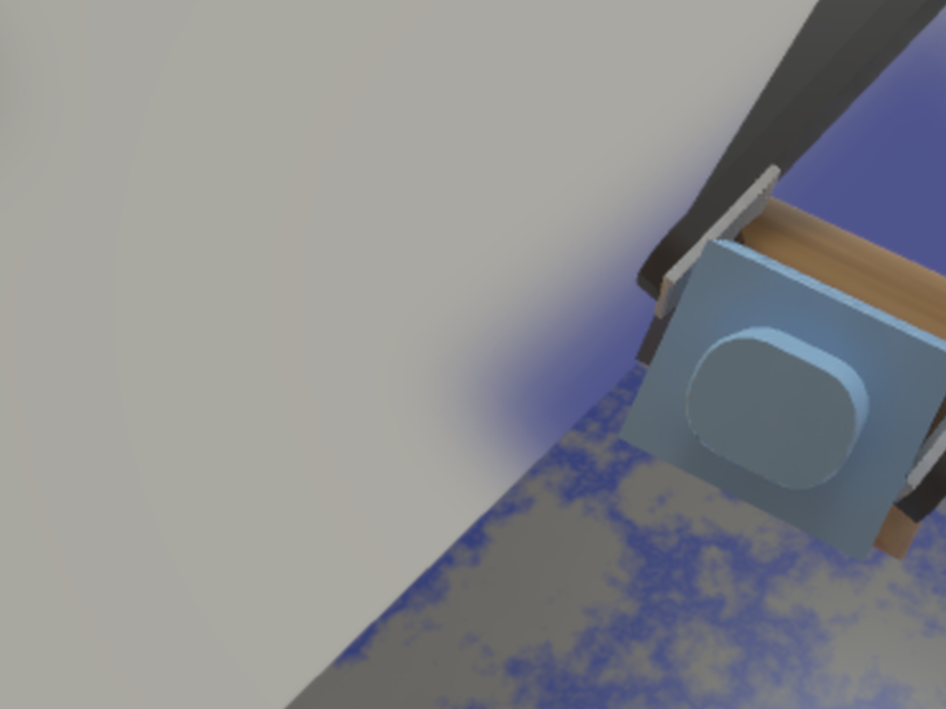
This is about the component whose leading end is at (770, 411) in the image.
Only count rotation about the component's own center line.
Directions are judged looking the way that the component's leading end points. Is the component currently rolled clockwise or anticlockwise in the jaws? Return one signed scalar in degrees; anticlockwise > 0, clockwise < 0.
-15

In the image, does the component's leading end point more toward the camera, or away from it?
Toward

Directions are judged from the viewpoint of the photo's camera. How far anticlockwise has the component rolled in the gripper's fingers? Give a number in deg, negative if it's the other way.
15
